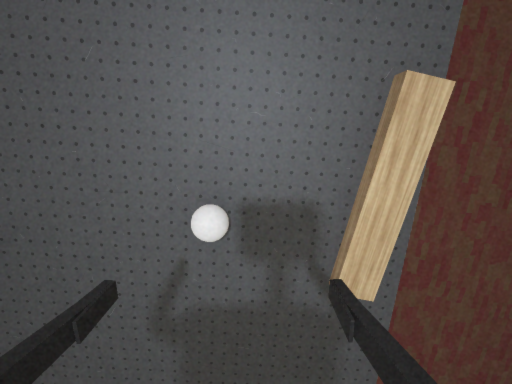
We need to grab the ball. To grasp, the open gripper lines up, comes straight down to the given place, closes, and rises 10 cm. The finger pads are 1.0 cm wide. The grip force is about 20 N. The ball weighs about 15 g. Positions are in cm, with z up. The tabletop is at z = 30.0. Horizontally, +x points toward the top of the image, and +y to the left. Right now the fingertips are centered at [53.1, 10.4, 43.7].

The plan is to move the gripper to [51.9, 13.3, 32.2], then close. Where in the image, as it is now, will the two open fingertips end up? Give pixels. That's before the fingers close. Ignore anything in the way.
[154, 225] and [262, 225]

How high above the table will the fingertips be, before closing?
2.2 cm

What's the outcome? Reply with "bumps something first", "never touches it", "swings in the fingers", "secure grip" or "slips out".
secure grip

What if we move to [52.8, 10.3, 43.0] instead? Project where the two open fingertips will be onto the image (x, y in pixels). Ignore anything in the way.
[125, 286] and [325, 285]

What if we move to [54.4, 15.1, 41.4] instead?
[54, 244] and [236, 243]

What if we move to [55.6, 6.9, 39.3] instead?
[203, 213] and [364, 212]

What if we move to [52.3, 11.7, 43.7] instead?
[93, 303] and [301, 302]

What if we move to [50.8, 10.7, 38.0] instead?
[160, 268] and [300, 268]

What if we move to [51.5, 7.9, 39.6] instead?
[190, 272] and [345, 271]

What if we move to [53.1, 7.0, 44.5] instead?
[180, 300] and [406, 299]

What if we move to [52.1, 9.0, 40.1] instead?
[171, 268] and [332, 267]
